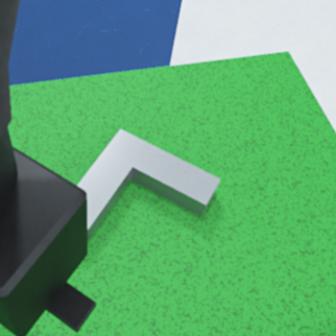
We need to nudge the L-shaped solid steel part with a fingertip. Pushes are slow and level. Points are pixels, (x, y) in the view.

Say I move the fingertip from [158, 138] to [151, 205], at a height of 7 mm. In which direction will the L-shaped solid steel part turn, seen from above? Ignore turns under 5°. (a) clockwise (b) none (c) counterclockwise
a
